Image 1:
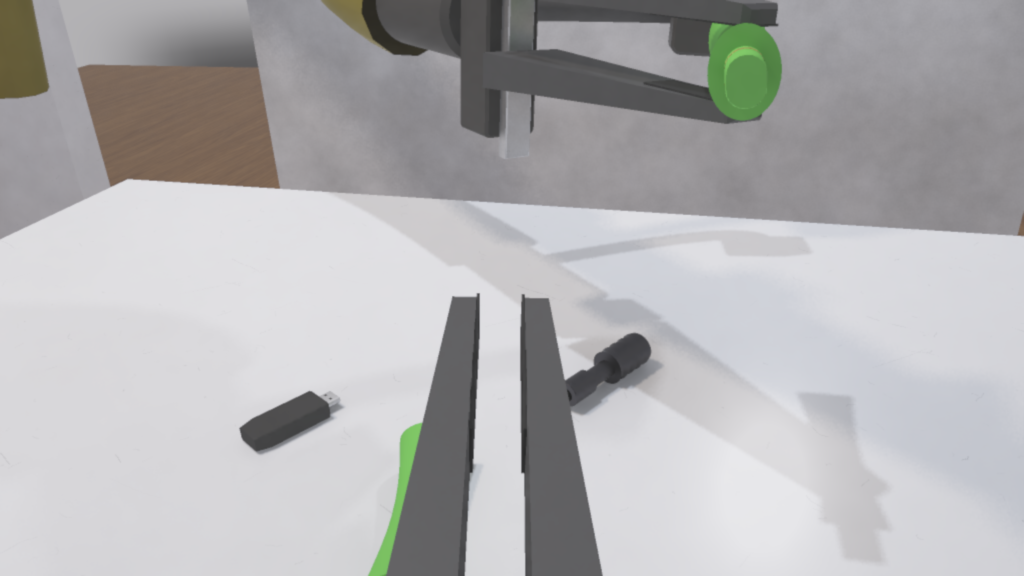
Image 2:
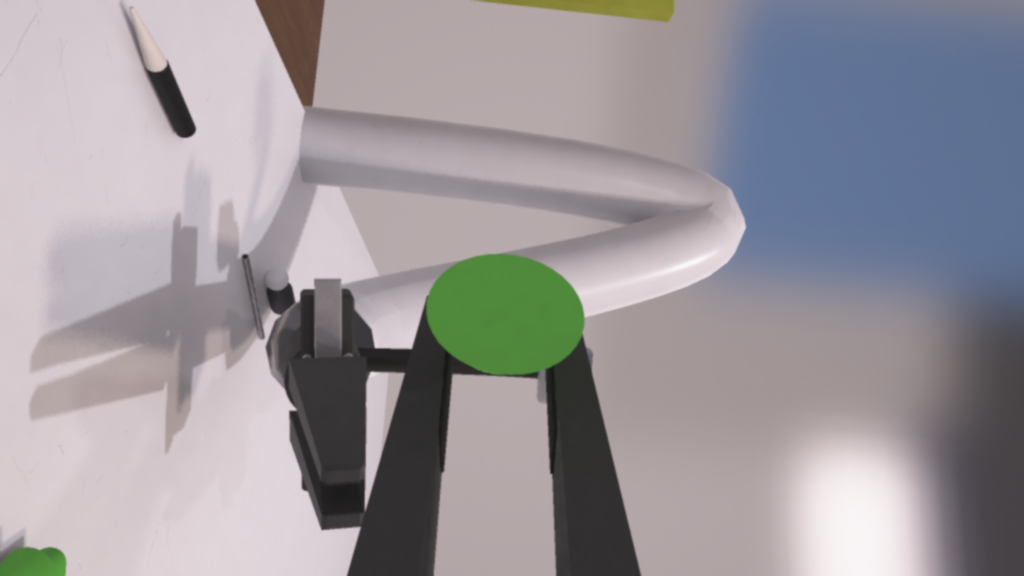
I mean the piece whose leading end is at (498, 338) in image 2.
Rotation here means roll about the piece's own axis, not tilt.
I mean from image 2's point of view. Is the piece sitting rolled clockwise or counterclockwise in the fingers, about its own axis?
Clockwise
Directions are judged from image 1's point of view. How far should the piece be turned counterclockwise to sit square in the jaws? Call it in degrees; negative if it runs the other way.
-8
